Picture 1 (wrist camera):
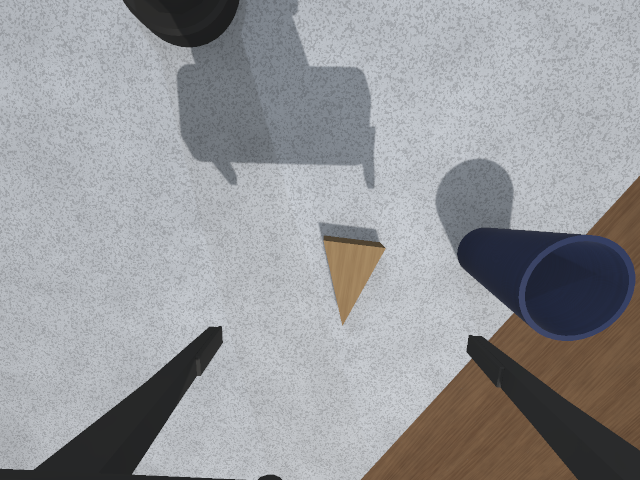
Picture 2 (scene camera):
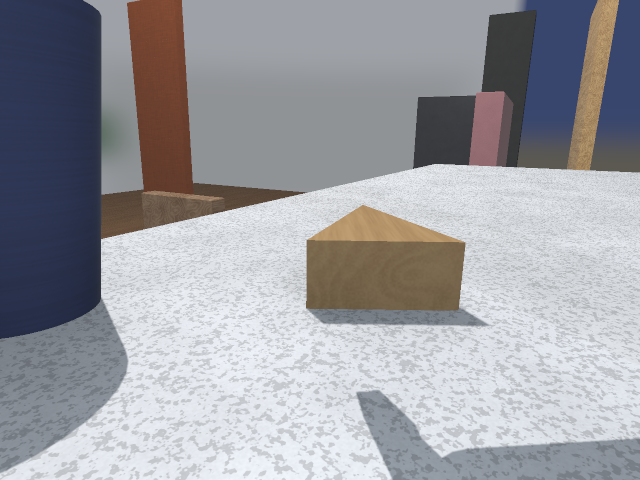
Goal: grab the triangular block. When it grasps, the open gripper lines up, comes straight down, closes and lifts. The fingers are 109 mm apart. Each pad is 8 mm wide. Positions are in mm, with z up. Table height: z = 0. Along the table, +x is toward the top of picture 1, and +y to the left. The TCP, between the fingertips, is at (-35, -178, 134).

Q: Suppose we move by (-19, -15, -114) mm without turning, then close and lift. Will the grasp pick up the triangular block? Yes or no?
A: Yes

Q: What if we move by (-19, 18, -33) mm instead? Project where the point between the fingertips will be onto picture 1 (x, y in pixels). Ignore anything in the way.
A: (308, 336)

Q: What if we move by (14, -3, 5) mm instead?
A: (353, 313)

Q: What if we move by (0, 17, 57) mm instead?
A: (289, 476)

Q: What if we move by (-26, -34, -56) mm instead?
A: (388, 326)

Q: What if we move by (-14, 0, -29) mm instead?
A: (340, 332)

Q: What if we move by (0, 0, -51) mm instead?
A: (338, 293)
